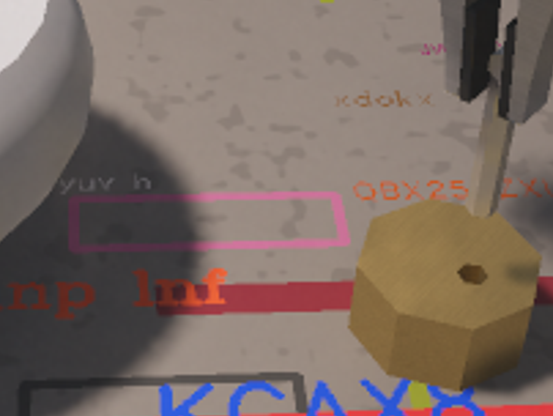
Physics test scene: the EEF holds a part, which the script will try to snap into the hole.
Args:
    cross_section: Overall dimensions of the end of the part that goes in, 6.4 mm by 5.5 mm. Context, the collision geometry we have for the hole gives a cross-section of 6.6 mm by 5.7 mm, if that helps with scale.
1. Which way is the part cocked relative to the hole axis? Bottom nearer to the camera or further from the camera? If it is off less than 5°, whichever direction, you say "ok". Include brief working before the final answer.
If it were straight, the part would be seen about 50° from end-on
It's seen about 49° from end-on
Its top leans 50 - 49 = 1° nearer to the camera, so its bottom points further from the camera
Final answer: ok
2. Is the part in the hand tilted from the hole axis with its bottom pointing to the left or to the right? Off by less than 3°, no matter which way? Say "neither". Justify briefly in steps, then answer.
Bottom at (480, 209)
20 mm back along its center line: (496, 132)
If it were straight, that would be at (497, 131)
The difference has a component of 0.6 px to the left
At about 5.26 px/mm, that's 0.6 / 5.26 = 0.1 mm
Its top leans asin(0.1 / 20) = 0° that way
Final answer: neither
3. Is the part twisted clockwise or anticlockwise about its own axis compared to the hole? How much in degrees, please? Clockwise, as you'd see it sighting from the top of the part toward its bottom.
Can't tell exactly from this view: somewhere between 8° clockwise and 24° anticlockwise. A closer look or another angle would help.
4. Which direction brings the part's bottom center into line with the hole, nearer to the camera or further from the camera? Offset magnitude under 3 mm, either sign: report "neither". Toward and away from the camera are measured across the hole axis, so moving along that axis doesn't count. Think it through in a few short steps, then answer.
Bottom at (480, 209), hole at (472, 274)
Gap along the axis ≈ 17.3 mm
Pushed straight in, it lands at (467, 271)
Its miss has a component of 1.7 px further from the camera
Scale that way ≈ 3.25 px/mm
Offset = 1.7 / 3.25 = 0.5 mm
Final answer: neither
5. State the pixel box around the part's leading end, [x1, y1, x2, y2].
[465, 199, 495, 219]
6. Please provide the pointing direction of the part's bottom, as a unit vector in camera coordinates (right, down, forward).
[-0.05, 0.75, 0.66]
